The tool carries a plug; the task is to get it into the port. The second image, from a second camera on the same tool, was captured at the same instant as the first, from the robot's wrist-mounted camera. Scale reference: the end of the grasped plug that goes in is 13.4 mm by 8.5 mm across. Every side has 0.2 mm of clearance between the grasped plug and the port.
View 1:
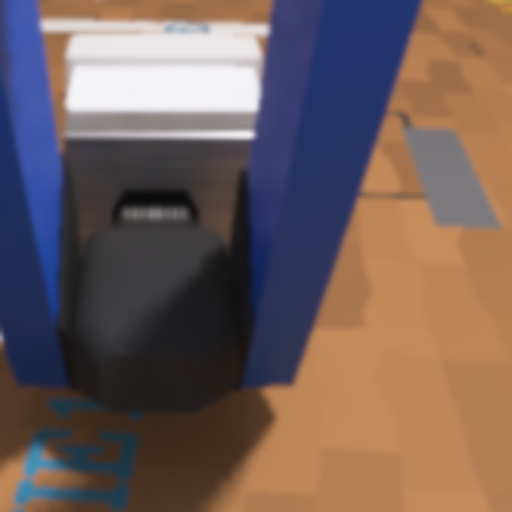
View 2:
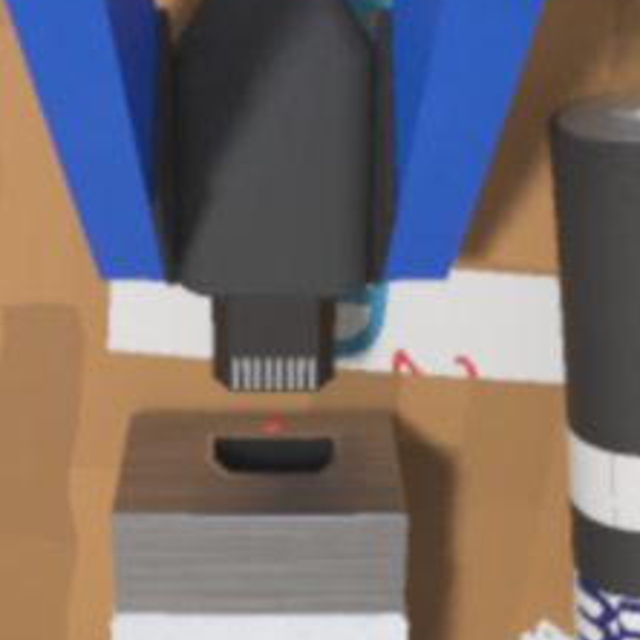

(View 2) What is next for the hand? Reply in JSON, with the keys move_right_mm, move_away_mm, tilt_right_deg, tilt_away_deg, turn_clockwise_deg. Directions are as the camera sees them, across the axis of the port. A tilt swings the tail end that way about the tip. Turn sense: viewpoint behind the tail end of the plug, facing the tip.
{"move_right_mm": 0.0, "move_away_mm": 1.5, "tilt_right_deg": 0, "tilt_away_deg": 0, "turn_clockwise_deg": 0}
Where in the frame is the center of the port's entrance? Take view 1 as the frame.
(155, 215)
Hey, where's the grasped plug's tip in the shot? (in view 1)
(155, 234)
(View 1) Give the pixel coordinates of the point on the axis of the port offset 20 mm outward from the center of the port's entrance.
(155, 270)
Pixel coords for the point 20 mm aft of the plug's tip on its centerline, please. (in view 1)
(155, 295)
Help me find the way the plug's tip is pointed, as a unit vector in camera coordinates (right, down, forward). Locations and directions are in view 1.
[0.00, -0.47, 0.88]
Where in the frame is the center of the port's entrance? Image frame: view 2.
(273, 455)
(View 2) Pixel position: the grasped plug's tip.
(273, 376)
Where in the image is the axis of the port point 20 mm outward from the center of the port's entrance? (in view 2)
(273, 292)
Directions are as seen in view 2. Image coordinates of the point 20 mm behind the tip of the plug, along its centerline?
(273, 201)
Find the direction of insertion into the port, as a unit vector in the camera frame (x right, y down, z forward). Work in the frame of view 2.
[0.00, 0.95, 0.32]
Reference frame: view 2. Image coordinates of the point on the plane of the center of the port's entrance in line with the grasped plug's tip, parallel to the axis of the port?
(273, 462)
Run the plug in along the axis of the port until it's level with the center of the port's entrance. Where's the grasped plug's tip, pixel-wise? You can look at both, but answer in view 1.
(155, 206)
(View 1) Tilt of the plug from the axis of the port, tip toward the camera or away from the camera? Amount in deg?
0 degrees
